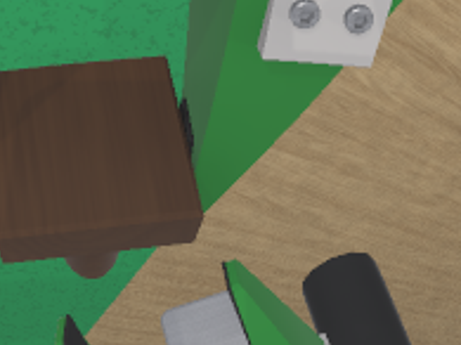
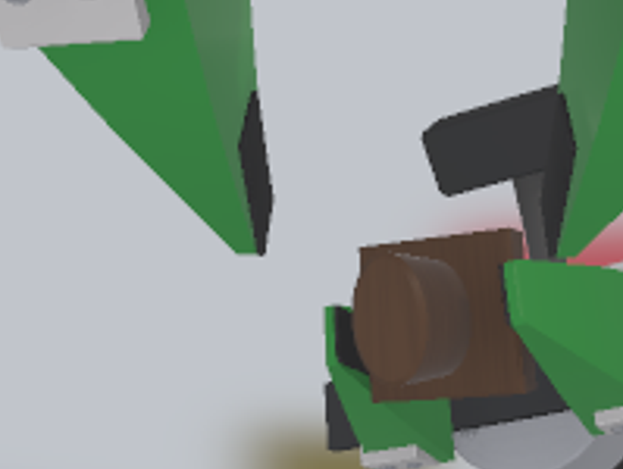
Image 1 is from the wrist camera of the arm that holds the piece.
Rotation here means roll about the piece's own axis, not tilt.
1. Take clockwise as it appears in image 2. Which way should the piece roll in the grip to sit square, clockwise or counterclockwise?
Counterclockwise

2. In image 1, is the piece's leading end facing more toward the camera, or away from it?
Away

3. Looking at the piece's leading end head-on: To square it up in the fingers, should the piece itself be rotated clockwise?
No
